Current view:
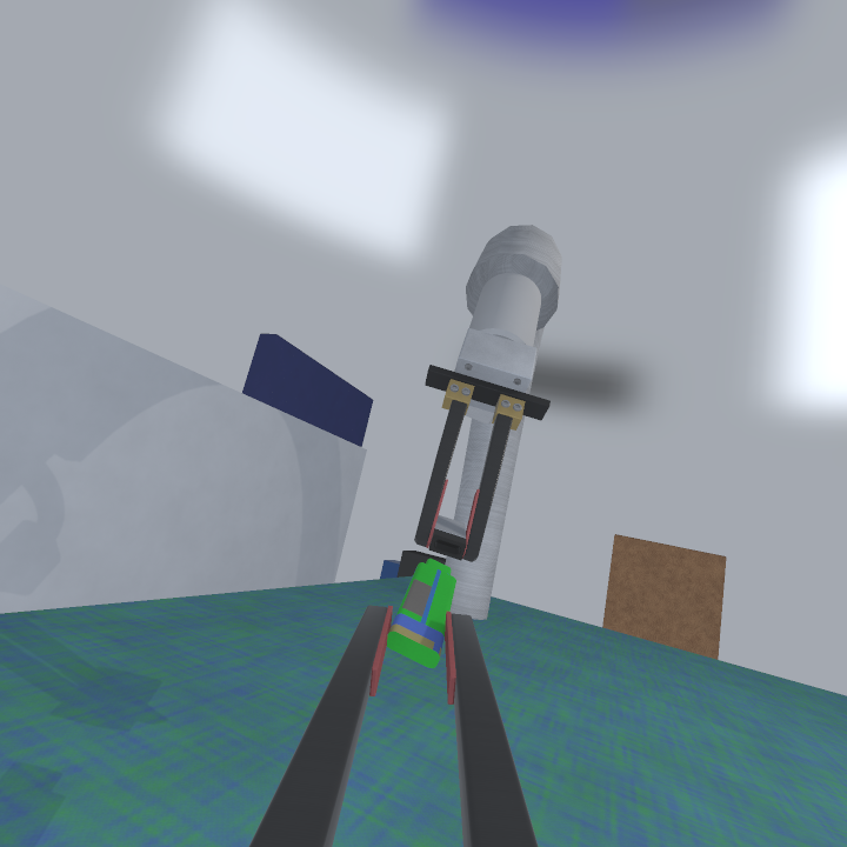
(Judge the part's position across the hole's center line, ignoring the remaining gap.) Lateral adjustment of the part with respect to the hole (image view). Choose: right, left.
Right
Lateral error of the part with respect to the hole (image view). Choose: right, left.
Left
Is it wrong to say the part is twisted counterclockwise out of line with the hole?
Yes
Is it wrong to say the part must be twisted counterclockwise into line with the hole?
No
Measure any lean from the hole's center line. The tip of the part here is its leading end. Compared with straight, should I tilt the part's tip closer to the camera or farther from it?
Farther from the camera.
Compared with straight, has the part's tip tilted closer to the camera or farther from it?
Closer to the camera.
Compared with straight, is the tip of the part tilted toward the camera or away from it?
The tip is tilted 5.5° toward the camera.
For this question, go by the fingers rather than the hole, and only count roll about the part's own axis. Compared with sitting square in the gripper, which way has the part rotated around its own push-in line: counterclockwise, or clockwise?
It has rotated clockwise, by 17.5 degrees.
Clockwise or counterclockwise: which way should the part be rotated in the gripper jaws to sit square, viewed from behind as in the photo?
Counterclockwise
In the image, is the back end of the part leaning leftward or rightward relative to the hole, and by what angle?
Leftward, 5.2°
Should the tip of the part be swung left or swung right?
It should be swung left.
